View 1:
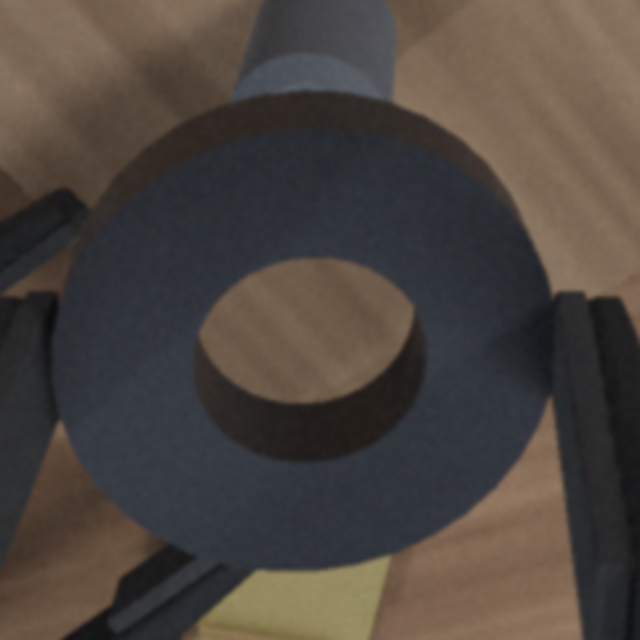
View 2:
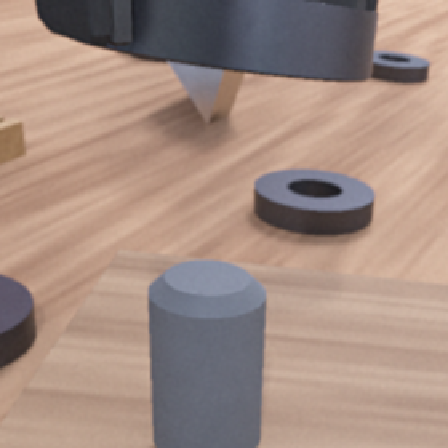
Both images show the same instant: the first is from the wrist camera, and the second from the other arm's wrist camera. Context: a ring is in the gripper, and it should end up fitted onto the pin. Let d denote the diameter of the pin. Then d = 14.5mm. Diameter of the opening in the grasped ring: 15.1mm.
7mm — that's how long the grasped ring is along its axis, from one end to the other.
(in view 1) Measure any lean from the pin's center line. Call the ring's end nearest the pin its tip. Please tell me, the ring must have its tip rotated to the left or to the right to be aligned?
To the right.
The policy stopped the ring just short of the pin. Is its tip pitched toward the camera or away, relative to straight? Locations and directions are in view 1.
Its tip is pitched away from the camera.
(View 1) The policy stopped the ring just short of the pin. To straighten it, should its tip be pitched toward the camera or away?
Its tip should be pitched toward the camera.
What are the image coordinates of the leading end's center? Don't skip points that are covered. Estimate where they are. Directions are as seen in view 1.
(306, 308)
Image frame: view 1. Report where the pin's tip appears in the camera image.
(306, 139)
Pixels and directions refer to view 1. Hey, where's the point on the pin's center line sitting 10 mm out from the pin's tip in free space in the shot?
(295, 195)
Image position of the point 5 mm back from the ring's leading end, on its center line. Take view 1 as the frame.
(309, 346)
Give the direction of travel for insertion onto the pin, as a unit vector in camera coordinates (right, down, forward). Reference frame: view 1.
[0.00, -0.38, 0.92]
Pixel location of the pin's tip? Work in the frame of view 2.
(208, 277)
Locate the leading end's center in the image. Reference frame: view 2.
(224, 58)
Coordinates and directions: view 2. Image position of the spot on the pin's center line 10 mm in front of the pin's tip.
(208, 199)
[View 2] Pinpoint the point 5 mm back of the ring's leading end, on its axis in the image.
(227, 9)
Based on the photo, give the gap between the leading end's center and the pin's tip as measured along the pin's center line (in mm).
25.9 mm
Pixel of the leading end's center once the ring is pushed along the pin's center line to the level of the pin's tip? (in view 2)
(221, 273)
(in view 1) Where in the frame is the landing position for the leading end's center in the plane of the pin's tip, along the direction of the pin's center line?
(330, 141)
